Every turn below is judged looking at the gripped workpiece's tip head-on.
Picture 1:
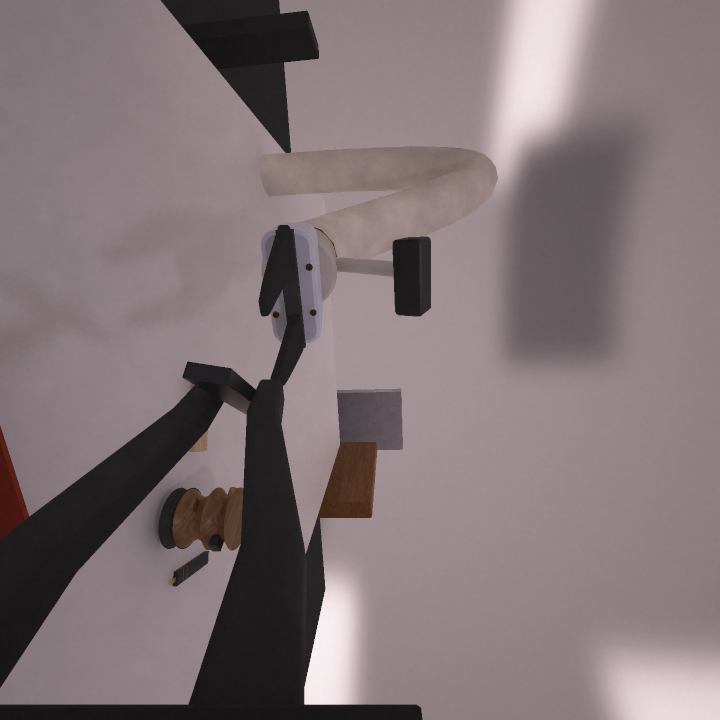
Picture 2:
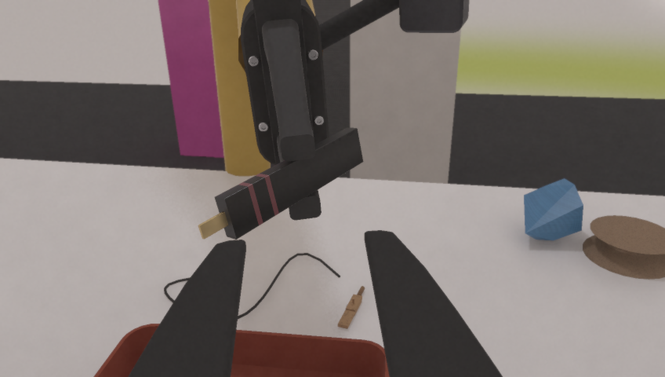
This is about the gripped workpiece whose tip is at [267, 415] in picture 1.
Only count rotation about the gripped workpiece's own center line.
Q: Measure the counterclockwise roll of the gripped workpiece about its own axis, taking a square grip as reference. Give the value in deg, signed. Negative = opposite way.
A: 9.1
